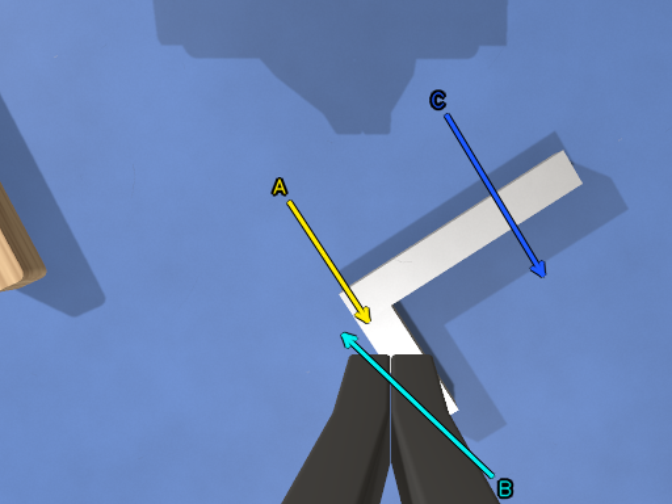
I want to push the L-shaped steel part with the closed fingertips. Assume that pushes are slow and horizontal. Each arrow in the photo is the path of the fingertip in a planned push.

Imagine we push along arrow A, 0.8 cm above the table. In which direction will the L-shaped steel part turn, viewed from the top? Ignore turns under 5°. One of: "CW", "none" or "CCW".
CCW

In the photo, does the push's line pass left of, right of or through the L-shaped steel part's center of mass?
Left of it

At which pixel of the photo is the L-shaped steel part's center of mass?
(440, 281)

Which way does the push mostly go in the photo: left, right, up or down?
down

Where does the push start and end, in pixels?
From (289, 202) to (367, 320)
